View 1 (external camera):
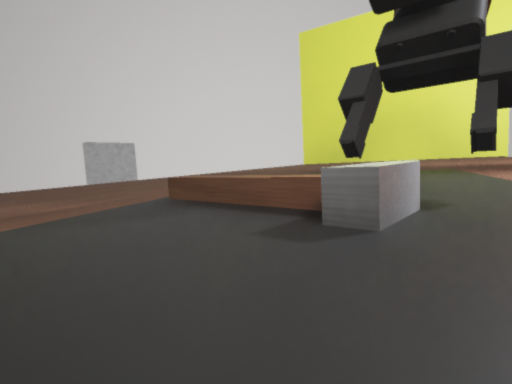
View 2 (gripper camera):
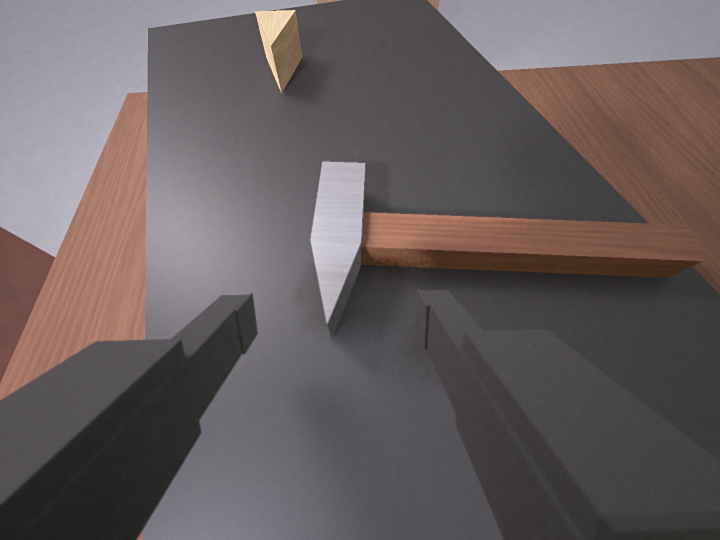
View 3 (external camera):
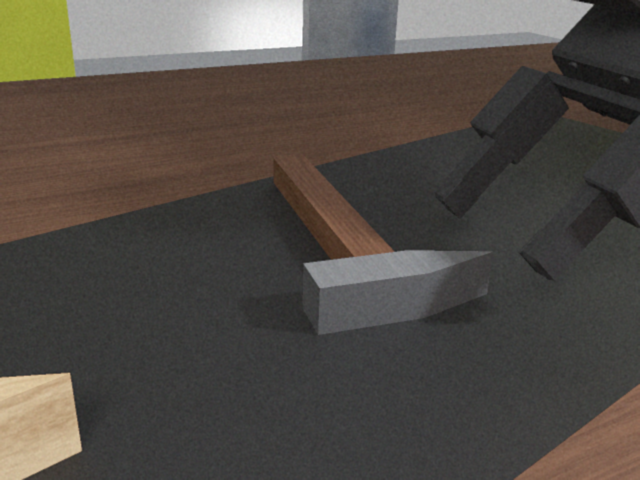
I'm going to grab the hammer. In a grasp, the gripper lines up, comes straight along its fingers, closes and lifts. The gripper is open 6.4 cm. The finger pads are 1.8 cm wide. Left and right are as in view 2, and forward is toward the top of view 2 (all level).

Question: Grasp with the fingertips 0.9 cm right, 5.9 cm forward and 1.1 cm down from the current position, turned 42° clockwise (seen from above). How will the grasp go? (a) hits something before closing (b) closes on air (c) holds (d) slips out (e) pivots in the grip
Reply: d
